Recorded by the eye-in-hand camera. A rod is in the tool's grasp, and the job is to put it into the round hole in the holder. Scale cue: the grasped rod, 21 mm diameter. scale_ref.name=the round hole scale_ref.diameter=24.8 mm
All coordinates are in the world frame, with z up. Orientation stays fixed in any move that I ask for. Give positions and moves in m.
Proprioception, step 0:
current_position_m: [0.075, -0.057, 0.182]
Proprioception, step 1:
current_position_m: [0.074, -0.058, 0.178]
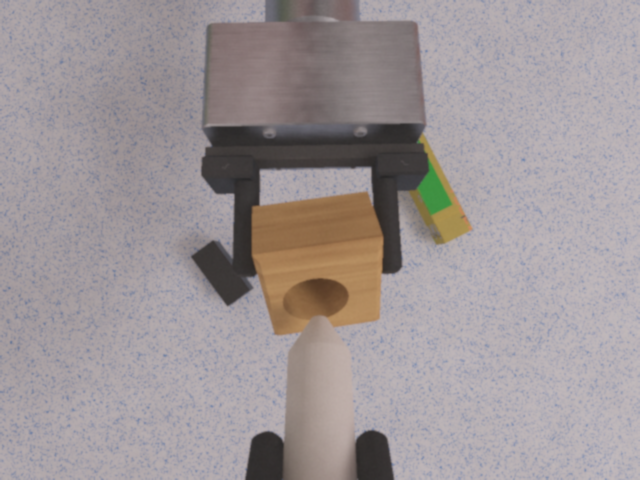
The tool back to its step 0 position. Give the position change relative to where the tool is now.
[0.001, 0.001, 0.004]

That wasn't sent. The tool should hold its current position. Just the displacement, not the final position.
[0.000, 0.000, 0.000]
